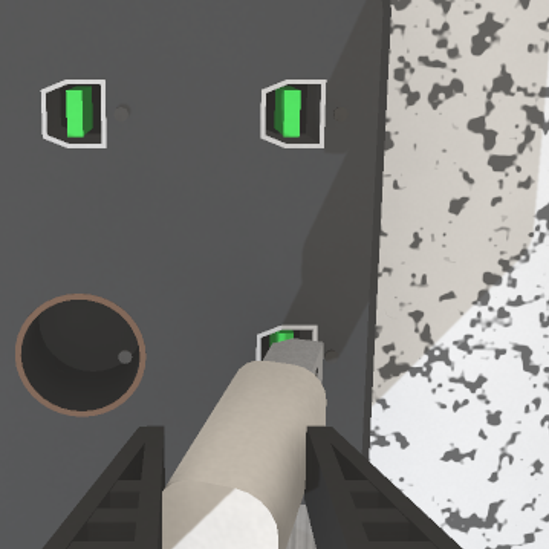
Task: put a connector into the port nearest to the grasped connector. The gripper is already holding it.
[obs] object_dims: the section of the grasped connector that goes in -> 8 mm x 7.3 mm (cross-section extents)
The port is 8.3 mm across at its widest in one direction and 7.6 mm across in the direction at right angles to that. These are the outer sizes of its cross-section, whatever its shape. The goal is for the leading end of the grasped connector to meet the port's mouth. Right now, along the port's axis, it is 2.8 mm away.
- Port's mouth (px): (286, 356)

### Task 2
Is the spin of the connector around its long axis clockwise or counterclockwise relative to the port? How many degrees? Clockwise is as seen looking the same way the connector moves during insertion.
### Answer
0°

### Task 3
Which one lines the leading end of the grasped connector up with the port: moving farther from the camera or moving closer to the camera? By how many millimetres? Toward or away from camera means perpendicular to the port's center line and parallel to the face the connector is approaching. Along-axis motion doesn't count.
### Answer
0.5 mm closer
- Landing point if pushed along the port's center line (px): (294, 356)

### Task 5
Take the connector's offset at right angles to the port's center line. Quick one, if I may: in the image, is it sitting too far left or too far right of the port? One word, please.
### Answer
right

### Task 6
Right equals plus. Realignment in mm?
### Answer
-1.1 mm
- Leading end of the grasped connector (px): (297, 364)

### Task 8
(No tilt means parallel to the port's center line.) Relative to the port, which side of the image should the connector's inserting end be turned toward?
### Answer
Left
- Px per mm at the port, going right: 6.8
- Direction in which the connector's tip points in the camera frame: [0.33, -0.20, 0.92]
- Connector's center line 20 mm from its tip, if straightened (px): (322, 434)
